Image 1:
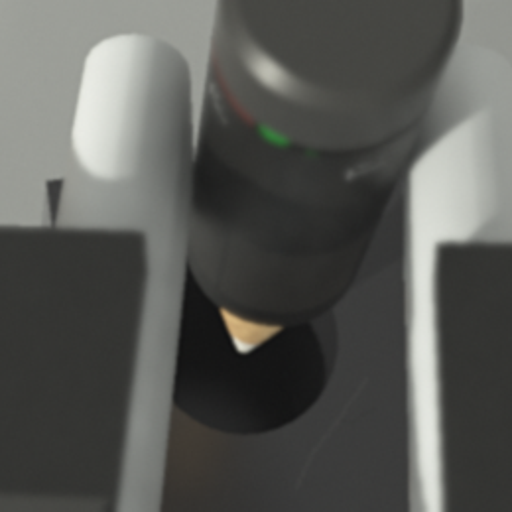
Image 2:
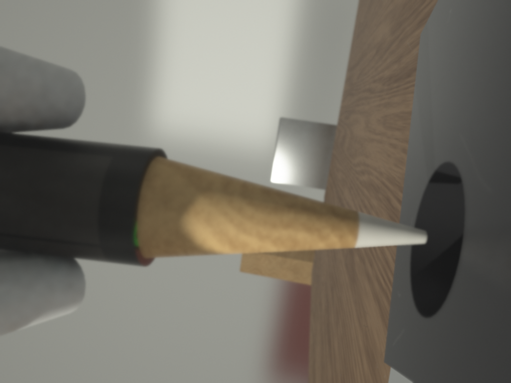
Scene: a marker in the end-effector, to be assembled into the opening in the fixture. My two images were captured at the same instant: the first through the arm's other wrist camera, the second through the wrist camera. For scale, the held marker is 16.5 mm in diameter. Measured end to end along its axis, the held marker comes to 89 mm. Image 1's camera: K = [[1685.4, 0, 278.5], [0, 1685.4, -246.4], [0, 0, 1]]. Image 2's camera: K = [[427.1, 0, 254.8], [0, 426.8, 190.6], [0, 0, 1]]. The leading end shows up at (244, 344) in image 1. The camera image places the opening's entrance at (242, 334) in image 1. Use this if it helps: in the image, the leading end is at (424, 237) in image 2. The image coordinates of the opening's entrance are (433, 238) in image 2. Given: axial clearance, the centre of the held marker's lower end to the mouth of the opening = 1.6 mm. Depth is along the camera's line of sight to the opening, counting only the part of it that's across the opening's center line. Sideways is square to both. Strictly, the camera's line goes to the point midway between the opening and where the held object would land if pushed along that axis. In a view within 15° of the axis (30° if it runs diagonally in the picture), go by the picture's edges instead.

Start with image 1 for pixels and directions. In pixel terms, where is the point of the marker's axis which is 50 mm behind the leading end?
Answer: (287, 188)
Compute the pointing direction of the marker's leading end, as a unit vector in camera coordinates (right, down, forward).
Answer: [-0.09, 0.56, 0.83]
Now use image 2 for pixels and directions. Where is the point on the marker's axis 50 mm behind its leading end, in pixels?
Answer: (66, 197)
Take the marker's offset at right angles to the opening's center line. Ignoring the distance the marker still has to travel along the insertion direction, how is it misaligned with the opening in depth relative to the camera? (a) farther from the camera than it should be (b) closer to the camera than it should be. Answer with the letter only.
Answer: b
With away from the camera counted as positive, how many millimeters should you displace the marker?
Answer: 1.6 mm
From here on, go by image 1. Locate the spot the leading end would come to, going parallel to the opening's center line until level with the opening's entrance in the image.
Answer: (242, 348)
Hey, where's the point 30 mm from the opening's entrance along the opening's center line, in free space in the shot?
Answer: (283, 233)
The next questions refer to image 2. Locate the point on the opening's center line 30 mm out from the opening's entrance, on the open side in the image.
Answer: (223, 202)
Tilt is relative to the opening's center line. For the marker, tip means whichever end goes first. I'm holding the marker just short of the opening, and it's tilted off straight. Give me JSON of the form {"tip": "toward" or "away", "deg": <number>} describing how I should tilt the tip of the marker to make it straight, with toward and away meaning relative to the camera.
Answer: {"tip": "toward", "deg": 3}
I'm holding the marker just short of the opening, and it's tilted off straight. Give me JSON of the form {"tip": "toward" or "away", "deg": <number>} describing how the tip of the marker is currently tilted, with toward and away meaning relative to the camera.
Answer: {"tip": "away", "deg": 3}
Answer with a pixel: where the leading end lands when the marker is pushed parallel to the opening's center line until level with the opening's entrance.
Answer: (437, 239)
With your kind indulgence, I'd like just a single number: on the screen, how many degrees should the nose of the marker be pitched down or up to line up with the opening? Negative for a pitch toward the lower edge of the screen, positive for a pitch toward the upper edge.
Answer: -3°
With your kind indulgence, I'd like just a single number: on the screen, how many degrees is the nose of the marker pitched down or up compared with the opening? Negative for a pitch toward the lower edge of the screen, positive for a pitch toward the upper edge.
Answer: +3°
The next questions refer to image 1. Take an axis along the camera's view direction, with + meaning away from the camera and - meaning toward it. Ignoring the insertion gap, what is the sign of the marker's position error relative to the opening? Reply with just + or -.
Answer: -
